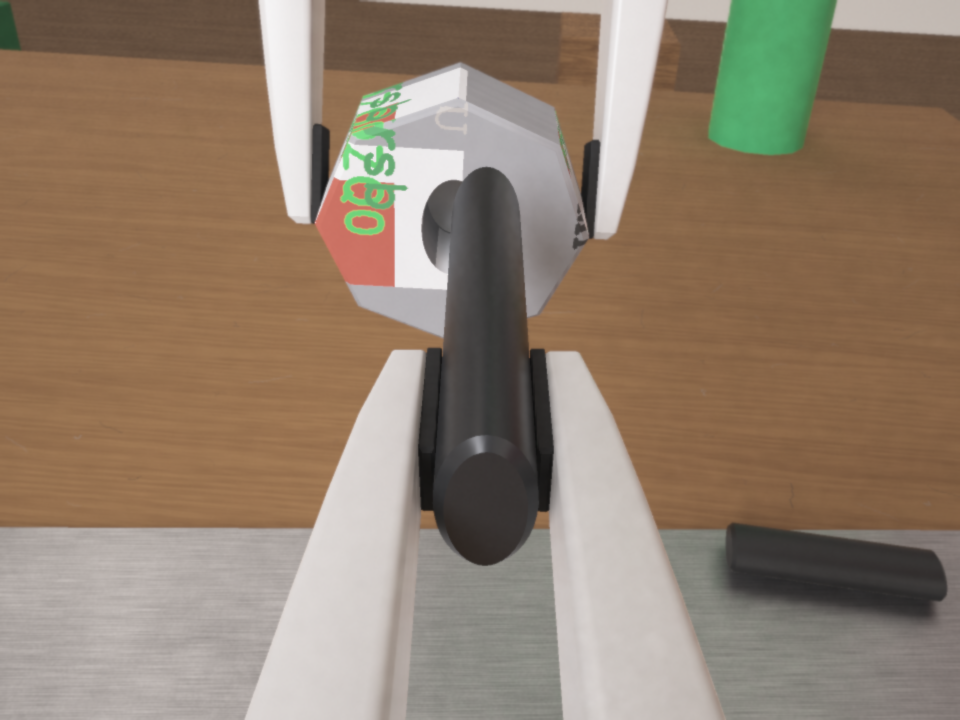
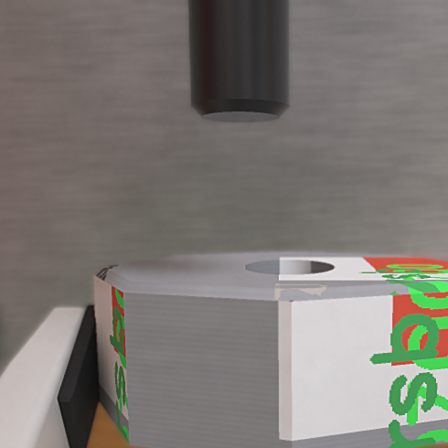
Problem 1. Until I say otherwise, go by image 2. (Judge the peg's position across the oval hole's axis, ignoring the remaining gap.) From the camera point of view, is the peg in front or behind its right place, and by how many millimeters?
In front, 12.3 mm

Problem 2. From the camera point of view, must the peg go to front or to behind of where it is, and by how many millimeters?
To behind, 12.3 mm

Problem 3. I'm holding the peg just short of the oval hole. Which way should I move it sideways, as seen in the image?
Right.

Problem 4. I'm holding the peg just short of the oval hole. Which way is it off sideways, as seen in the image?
Left.

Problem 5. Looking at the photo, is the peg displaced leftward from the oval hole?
Yes
